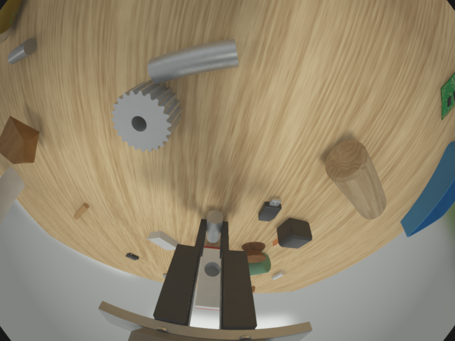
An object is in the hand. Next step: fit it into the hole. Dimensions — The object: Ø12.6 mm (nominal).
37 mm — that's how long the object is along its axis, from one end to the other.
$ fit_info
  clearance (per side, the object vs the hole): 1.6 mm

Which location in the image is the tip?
(213, 236)
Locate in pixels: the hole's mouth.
(212, 269)
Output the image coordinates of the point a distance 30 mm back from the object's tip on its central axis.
(214, 221)
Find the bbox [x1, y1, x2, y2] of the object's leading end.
[206, 231, 219, 242]
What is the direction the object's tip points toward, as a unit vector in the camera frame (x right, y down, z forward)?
[-0.11, 0.74, 0.66]
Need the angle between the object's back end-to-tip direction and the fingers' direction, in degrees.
63.8 degrees
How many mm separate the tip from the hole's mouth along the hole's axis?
Can't tell exactly from nearly end-on: about 12 to 31 mm. A side view would settle it.
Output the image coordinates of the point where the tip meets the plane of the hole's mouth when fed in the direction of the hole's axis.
(212, 245)
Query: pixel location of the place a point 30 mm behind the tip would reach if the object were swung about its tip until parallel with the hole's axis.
(214, 221)
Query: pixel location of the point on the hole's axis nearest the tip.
(213, 263)
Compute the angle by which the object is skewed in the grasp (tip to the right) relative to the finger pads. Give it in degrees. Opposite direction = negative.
0.0
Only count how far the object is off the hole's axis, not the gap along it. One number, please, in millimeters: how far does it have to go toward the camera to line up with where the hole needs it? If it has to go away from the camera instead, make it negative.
+27 mm
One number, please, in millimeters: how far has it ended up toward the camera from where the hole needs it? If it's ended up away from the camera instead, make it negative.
-27 mm
